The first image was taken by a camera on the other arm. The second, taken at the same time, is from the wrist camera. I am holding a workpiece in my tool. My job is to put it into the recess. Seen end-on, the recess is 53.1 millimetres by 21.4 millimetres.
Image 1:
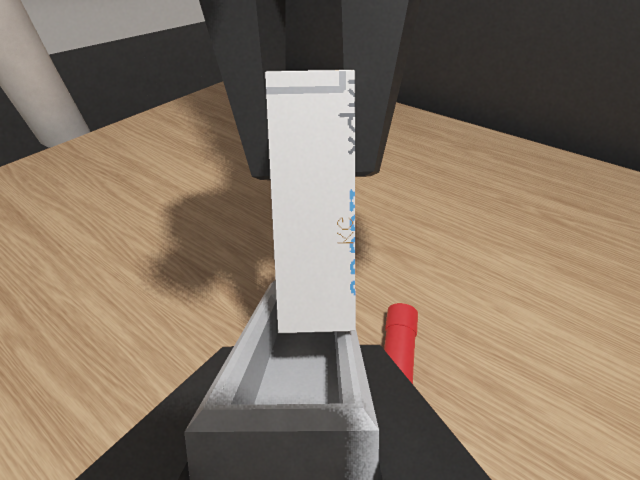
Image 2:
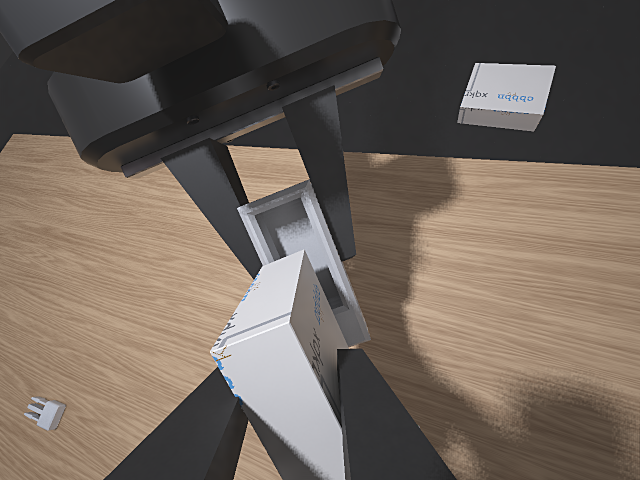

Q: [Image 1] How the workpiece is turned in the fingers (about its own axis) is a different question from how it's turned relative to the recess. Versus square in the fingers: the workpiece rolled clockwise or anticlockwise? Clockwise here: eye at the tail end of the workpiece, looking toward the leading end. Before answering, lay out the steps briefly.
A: Across its leading end, its midline runs from (287, 297) to (345, 296)
Square in the fingers, that would run from (290, 293) to (344, 299)
So it's rolled about 22° anticlockwise
Answer: anticlockwise

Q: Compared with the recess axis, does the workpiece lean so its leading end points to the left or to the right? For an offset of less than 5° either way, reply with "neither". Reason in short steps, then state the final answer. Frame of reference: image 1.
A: Leading end at (316, 296)
50 mm back along its center line: (312, 145)
If it were straight, that would be at (312, 145)
The difference has a component of 0.0 px to the right
At about 3.18 px/mm, that's 0.0 / 3.18 = 0.0 mm
Its tail end leans asin(0.0 / 50) = 0° that way
Answer: neither

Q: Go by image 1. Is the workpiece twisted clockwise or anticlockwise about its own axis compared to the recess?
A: anticlockwise

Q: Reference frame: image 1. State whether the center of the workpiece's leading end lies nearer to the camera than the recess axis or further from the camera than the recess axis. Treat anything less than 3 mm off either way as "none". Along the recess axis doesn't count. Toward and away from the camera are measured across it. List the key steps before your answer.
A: Image 1: leading end at (316, 296), recess at (298, 329)
Image 2: leading end at (307, 308), recess at (300, 263)
Let g be the gap along the axis, d the offset away from image 1's camera, and s the offset to the right in image 1
s ≈ 5.9 mm
In image 1 it looks 10.5 mm out along the axis: 0.89 g + 0.45 d - 0.02 s = 10.5
In image 2 it looks 7.5 mm across the axis (right is positive): 0.61 d - 0.79 s = 7.5
Solving: g = 1.9 mm, d = 19.9 mm
Answer: further
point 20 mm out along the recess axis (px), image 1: (295, 259)
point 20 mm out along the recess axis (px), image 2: (296, 279)
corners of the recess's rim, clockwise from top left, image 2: (253, 216), (300, 197), (343, 307), (300, 322)
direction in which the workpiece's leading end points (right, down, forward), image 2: [0.00, -0.23, 0.97]
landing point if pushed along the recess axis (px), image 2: (307, 306)
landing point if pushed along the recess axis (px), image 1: (316, 302)

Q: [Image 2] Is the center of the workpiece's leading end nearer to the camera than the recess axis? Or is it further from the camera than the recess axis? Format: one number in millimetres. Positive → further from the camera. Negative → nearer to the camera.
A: 19.7
